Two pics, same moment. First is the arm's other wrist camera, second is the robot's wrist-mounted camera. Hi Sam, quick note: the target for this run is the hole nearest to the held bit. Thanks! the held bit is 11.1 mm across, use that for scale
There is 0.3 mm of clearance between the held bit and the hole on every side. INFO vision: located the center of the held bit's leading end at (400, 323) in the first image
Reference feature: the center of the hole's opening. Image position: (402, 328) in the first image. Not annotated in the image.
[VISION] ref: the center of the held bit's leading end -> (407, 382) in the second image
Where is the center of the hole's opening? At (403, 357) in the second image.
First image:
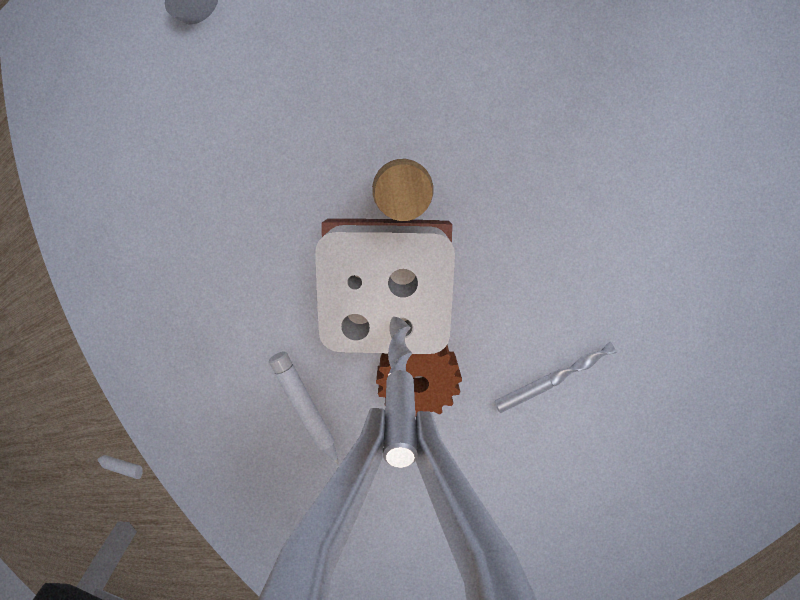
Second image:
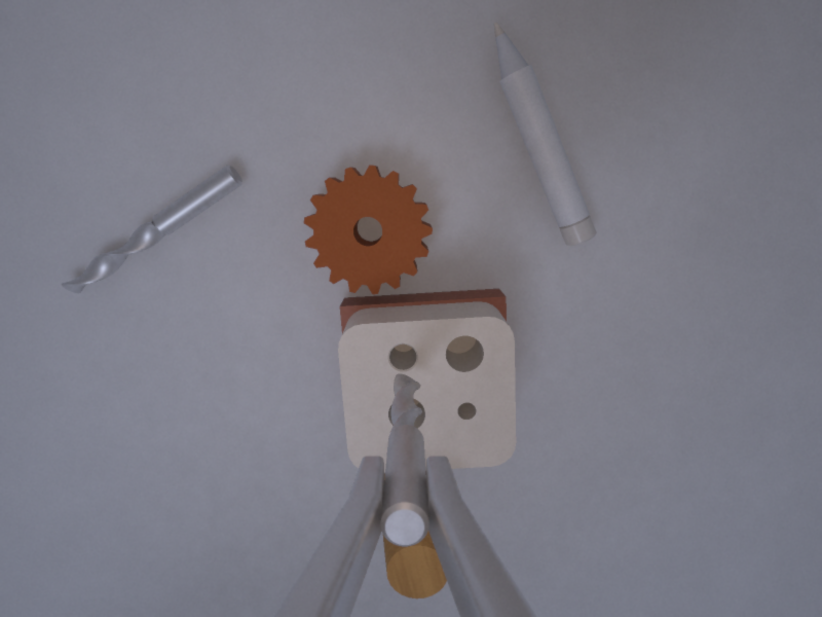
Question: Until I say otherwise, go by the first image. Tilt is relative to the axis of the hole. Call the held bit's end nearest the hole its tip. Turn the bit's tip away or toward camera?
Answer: away
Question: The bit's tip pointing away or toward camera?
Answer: toward
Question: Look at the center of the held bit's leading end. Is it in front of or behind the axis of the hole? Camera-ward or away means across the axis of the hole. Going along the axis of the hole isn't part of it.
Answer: In front
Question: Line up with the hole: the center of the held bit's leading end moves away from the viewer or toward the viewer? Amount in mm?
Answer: Away, 7.3 mm
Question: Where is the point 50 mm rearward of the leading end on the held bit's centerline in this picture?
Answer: (400, 371)
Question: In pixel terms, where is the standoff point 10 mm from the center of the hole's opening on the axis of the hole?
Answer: (402, 335)
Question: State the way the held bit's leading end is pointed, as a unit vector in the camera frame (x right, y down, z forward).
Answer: [0.00, -0.36, 0.93]
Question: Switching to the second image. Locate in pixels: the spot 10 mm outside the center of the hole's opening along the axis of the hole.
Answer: (402, 365)
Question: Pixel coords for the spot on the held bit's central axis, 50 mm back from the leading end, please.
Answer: (406, 431)
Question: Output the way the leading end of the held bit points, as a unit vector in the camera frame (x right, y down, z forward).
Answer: [0.01, -0.18, 0.98]
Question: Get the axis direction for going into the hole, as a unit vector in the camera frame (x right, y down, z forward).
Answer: [0.00, -0.23, 0.97]
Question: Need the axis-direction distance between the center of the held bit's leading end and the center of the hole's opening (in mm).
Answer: 10.4 mm
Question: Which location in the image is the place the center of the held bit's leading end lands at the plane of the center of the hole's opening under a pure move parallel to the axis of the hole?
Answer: (407, 373)
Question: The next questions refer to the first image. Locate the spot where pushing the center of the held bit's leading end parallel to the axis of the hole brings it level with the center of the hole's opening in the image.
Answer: (399, 316)
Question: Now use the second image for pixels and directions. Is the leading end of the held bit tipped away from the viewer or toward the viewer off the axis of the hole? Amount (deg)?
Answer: Away, 3.1 degrees
